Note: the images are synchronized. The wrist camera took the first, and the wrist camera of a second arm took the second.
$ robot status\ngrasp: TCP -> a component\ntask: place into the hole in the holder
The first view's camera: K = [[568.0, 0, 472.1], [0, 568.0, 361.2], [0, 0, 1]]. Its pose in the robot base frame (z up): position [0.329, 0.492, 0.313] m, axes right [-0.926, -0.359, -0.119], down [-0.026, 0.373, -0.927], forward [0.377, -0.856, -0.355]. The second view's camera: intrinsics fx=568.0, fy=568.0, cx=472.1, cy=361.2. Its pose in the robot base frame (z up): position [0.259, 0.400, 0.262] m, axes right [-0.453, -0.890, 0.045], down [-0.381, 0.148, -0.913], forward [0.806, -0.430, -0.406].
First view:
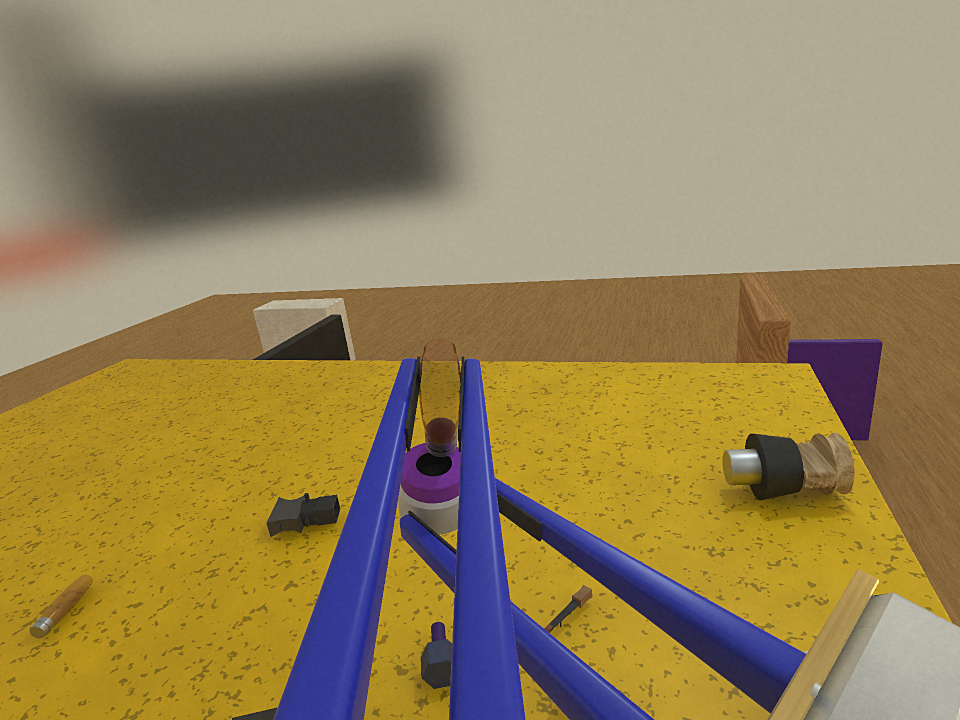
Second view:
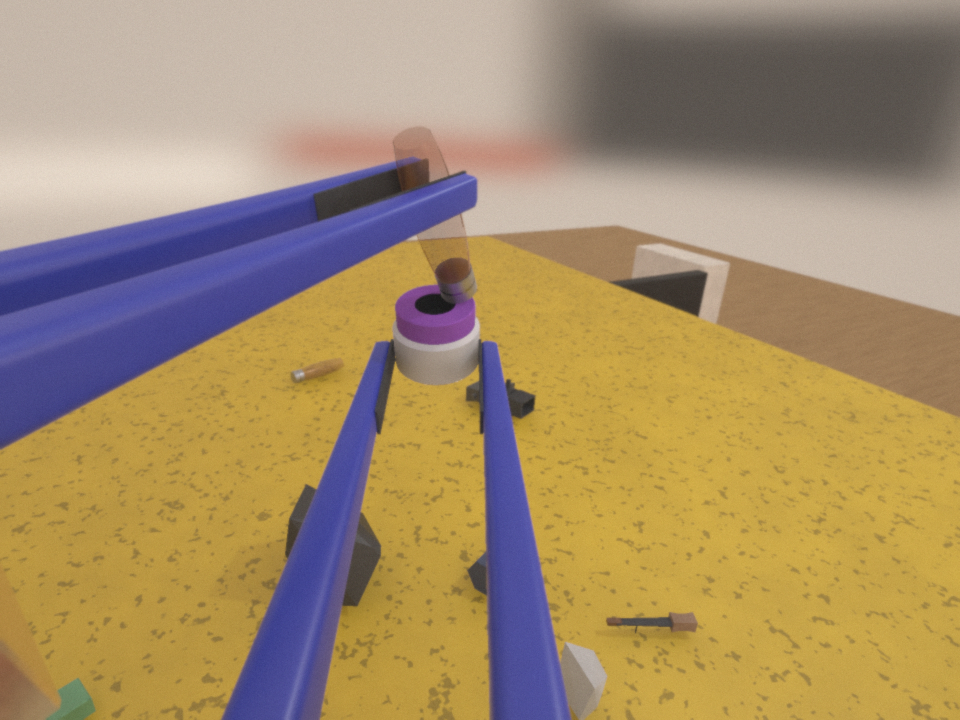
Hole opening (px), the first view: (434, 463)
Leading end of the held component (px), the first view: (441, 443)
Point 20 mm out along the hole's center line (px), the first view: (432, 422)
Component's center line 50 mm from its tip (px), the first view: (440, 364)
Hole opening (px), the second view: (435, 303)
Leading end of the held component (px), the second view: (459, 290)
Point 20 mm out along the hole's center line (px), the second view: (432, 248)
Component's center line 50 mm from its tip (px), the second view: (419, 160)
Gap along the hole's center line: 0.2 cm
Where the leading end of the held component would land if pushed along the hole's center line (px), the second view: (459, 296)
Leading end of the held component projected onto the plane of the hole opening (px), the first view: (441, 447)

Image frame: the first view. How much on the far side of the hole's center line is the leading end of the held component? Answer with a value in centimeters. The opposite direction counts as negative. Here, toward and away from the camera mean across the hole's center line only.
0.9

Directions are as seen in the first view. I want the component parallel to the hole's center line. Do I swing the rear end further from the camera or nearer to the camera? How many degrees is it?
Further, 19°

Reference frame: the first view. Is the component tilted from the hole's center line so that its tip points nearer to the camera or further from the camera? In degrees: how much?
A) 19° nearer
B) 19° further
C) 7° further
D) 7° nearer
B

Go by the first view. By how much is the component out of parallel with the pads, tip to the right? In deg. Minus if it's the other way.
-2

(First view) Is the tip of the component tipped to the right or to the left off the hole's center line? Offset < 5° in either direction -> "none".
none

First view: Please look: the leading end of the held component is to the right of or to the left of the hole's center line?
Right

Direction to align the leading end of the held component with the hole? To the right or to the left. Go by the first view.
Left
